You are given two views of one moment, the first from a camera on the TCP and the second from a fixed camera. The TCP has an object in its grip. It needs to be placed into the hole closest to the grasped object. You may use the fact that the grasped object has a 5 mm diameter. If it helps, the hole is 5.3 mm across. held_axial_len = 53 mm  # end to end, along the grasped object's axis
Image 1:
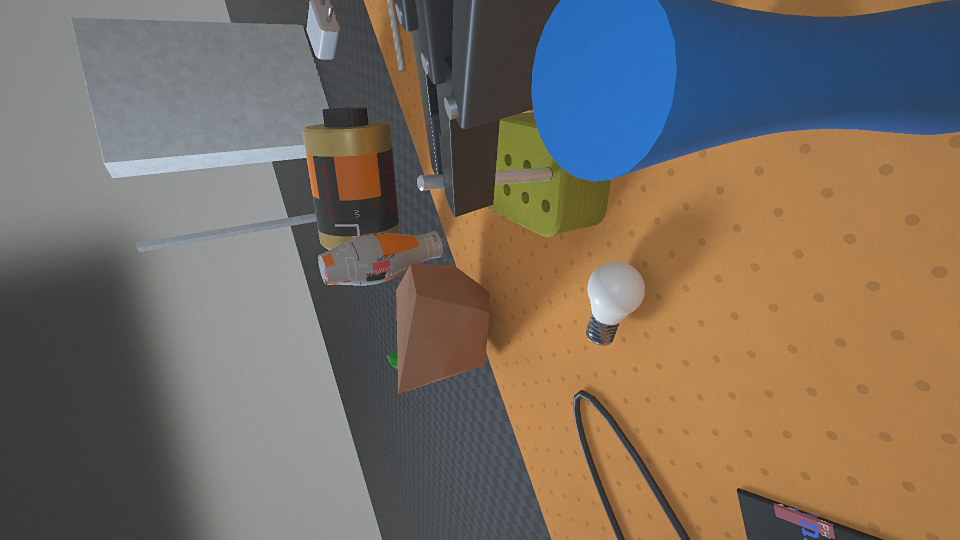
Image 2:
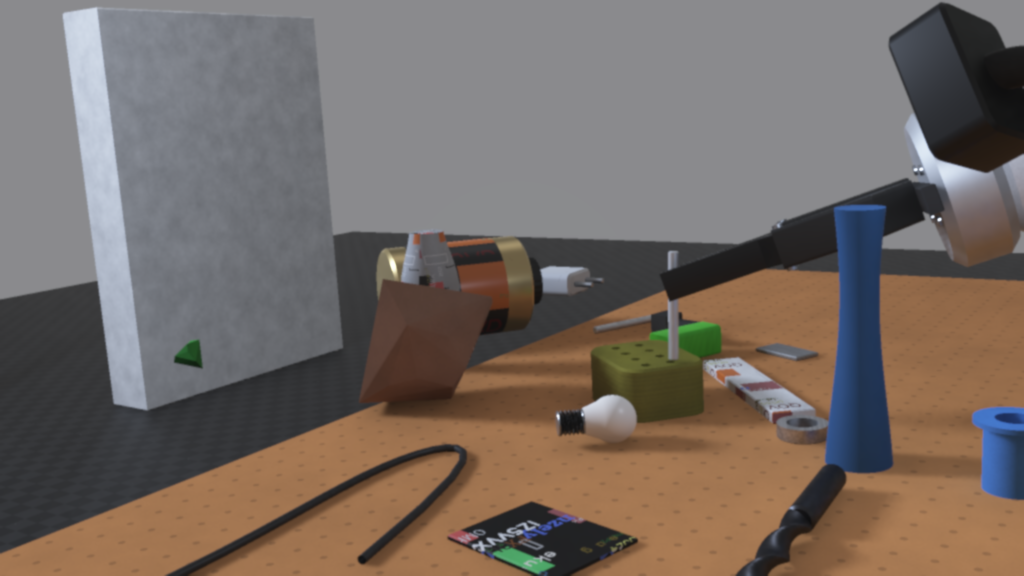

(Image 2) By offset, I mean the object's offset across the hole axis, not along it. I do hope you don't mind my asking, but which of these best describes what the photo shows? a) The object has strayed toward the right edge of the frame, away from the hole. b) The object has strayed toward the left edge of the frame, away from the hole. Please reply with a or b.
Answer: a
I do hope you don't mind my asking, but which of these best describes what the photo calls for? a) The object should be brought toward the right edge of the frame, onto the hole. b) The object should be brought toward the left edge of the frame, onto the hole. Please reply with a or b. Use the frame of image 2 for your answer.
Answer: b
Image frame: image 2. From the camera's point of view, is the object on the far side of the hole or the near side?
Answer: The near side
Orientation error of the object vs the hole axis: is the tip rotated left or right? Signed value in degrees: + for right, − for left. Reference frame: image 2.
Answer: -2
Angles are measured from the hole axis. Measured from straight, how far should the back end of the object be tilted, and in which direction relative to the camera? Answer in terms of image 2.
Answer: 4°, toward the camera
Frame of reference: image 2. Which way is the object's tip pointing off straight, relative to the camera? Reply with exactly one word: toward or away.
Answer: toward
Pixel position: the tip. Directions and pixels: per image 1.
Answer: (549, 174)
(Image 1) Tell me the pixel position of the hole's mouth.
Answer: (548, 173)
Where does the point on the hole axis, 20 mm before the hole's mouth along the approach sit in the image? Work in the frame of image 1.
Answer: (505, 180)
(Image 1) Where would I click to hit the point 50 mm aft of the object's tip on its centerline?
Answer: (427, 182)
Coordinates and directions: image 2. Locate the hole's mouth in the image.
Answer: (671, 361)
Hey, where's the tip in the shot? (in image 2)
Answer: (673, 360)
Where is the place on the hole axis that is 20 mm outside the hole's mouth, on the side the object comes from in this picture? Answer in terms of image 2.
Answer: (669, 321)
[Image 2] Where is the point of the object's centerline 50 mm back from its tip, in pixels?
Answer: (673, 257)
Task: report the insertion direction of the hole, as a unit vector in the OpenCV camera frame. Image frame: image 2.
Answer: [0.06, 0.98, 0.18]
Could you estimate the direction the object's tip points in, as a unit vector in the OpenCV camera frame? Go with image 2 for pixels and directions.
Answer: [0.02, 0.99, 0.11]
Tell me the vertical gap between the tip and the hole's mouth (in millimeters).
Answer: 1.3 mm
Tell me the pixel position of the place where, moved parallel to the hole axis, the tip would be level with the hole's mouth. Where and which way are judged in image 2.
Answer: (673, 362)
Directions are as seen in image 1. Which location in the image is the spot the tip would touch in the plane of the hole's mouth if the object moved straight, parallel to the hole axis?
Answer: (551, 173)
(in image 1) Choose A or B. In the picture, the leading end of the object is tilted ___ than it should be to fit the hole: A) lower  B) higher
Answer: A
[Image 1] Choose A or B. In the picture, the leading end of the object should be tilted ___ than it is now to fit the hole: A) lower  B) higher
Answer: B
